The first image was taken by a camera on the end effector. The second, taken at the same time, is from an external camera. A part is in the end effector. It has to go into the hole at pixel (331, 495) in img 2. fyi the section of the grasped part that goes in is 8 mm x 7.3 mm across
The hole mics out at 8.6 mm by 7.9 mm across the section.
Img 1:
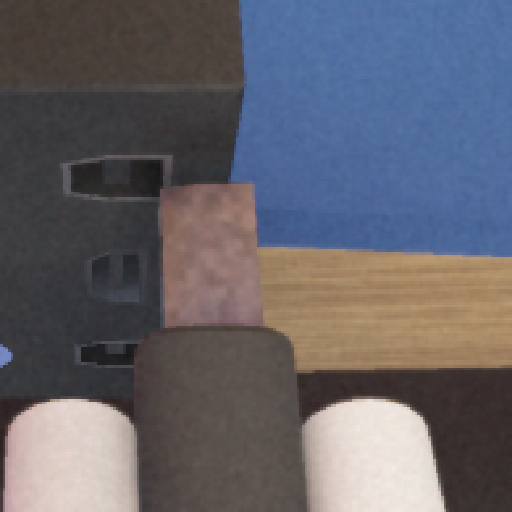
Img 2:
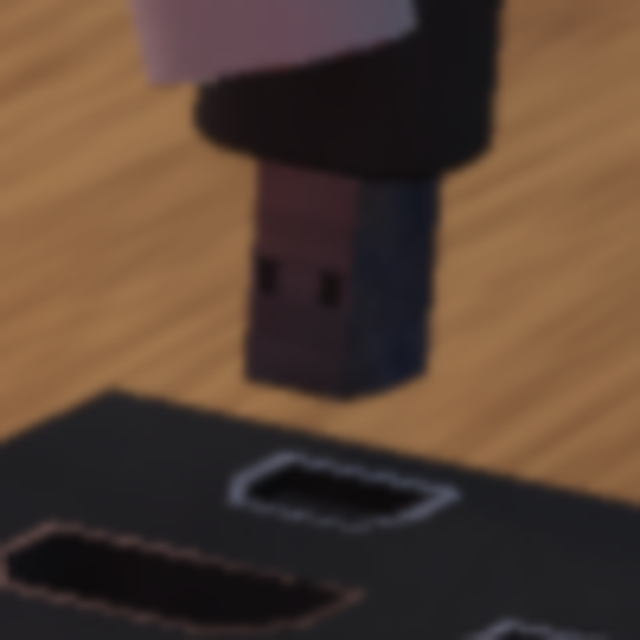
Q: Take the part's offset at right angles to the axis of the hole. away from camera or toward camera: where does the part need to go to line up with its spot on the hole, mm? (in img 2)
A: toward camera, 8.1 mm
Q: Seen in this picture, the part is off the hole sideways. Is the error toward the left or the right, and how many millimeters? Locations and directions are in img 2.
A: Toward the left, 0.8 mm
